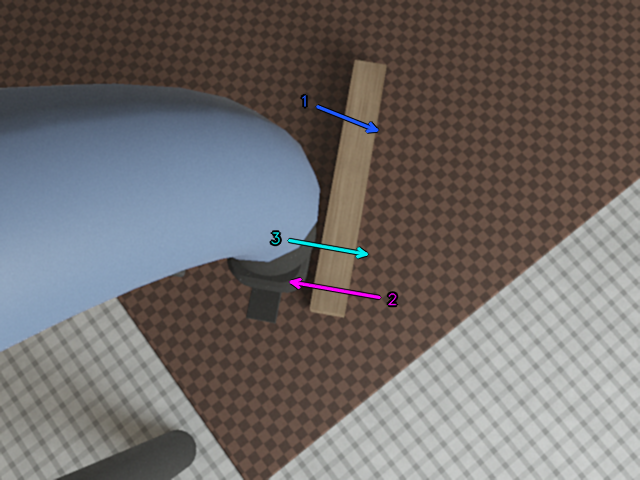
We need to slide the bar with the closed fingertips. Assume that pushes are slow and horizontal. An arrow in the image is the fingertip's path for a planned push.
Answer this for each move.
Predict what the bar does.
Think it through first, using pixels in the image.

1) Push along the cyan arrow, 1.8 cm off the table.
Center of mass: (349, 185)
Path: (289, 240) to (366, 254)
Looking along the push, its line passes 6.5 cm right of the center of mass.
Pushing on the right turns it counterclockwise.
Answer: It slides, and turns counterclockwise by about 20° (seen from above).
